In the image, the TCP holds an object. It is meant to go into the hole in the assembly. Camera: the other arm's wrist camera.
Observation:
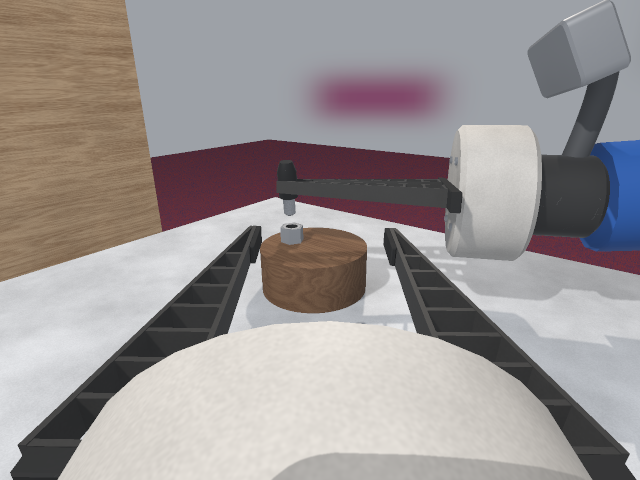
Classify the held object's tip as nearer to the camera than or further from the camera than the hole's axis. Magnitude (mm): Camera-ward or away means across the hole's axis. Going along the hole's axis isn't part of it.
Hard to tell from this view: probably between 3.0 mm nearer and 7.0 mm further. I'd look again from closer, or from another side.
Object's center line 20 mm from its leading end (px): [288, 188]
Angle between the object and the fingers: 90 degrees
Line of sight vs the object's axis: 66 degrees
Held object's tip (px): [290, 214]
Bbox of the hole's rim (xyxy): [285, 224, 297, 228]
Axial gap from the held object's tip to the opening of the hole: 9.4 mm
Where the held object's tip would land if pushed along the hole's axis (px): [290, 226]
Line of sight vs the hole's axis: 71 degrees
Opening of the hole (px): [291, 226]
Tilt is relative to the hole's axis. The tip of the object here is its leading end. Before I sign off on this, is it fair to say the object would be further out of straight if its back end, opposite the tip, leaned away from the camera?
No
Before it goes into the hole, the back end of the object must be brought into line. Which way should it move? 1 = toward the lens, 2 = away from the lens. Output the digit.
2
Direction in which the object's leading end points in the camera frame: [0.04, 0.88, 0.47]
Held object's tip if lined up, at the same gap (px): [291, 214]
